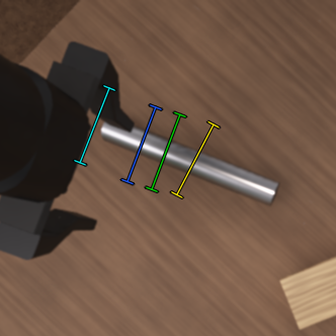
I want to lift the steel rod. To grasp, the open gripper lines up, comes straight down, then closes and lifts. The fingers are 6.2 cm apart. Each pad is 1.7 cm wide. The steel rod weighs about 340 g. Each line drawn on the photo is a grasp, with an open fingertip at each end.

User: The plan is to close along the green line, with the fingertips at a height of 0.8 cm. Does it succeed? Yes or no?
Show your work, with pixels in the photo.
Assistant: Open fingertips: (151, 189) and (180, 114)
Way in: clear.
The fingers overlap it by 1.2 cm from their tips.
Width at the pads: 2.0 cm
Once gripped, the pads press on it head-on.
Weight: about 340 g
Center of mass: (191, 161), 2.2 cm horizontally from the middle of where it's gripped
The pads can hold that.
Answer: Yes
